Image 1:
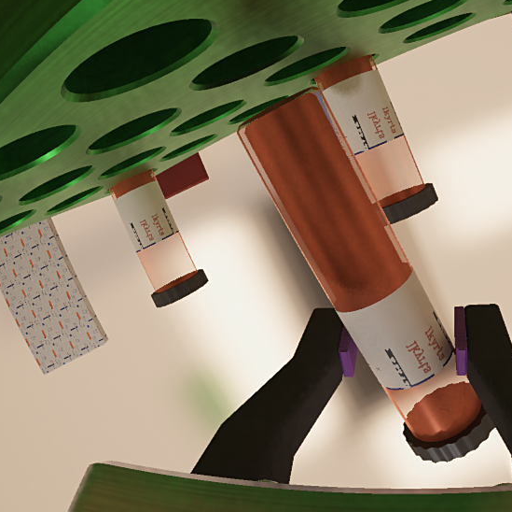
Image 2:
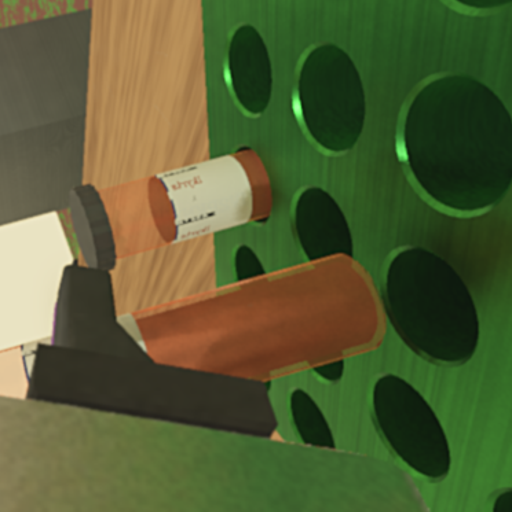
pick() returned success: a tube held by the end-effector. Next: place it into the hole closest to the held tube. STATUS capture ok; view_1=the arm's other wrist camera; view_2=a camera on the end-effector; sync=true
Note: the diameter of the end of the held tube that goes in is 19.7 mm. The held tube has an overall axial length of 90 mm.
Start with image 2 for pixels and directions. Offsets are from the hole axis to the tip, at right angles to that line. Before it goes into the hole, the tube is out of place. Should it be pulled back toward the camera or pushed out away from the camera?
Pulled back
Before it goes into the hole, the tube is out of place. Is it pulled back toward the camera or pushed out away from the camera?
Pushed out
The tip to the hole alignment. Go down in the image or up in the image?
Down
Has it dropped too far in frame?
No
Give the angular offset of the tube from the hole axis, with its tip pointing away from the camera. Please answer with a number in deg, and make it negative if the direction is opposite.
-6
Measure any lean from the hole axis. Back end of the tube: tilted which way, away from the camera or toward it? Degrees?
Away from the camera, 6°
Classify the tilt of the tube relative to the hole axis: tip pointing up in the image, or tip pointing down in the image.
Down
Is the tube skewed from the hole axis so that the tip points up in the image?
No
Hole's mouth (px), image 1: (246, 63)
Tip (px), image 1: (276, 106)
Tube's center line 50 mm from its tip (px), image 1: (383, 306)
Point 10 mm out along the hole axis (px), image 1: (265, 109)
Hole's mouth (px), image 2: (424, 306)
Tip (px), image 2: (358, 300)
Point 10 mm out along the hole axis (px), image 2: (378, 321)
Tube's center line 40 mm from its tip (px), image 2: (165, 355)
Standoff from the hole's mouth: 9 mm
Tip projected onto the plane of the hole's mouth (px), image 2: (399, 287)
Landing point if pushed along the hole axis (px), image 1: (259, 65)
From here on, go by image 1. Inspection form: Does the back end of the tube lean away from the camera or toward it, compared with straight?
The back end leans 4° away from the camera.
